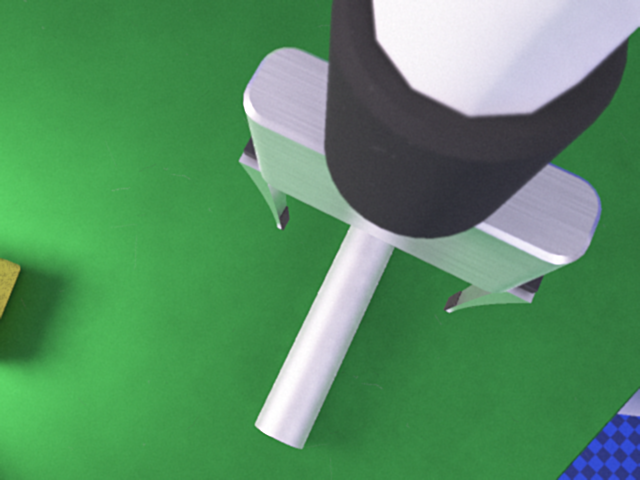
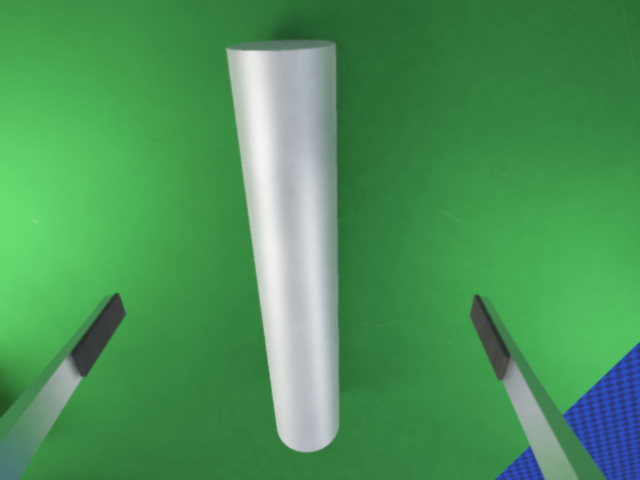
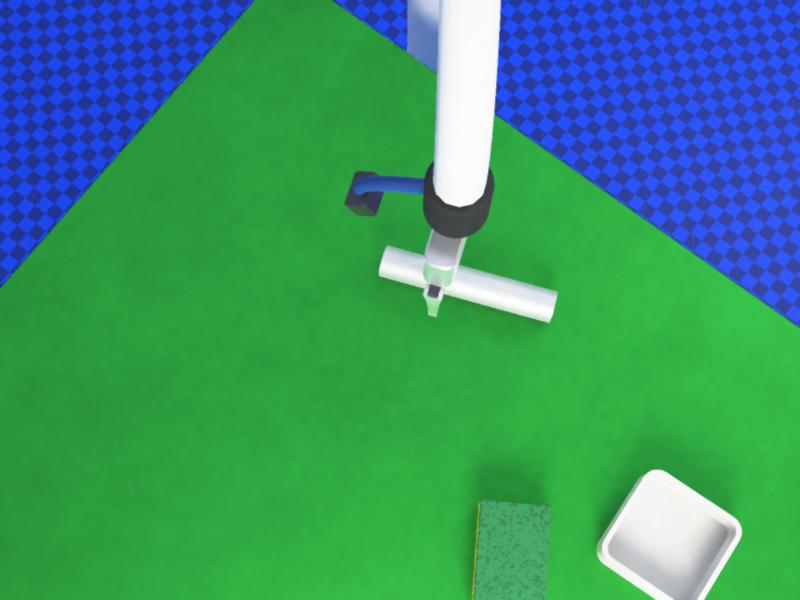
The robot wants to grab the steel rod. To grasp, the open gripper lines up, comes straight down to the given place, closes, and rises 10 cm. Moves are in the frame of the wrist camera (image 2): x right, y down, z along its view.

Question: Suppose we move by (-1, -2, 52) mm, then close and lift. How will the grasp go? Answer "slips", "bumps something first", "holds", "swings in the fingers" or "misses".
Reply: holds
